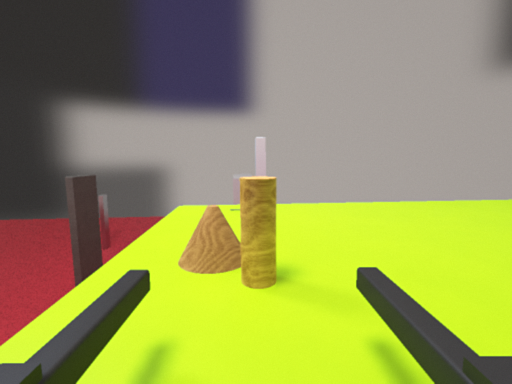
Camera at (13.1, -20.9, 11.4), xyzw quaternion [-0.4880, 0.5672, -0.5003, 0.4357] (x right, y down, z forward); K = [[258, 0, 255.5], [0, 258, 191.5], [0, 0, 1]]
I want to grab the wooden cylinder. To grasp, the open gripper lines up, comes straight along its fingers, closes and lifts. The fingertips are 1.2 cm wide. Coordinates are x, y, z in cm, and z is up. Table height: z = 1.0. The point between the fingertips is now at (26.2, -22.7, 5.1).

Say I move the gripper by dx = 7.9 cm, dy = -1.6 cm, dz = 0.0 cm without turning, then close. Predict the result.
It's held firmly, and lifts cleanly.

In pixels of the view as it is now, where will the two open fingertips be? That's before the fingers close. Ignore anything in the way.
(195, 235) and (324, 234)

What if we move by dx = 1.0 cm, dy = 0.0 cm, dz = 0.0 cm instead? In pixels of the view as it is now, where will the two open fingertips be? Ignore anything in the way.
(155, 271) and (346, 269)

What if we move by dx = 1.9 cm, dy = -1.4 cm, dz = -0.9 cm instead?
(183, 278) and (360, 276)
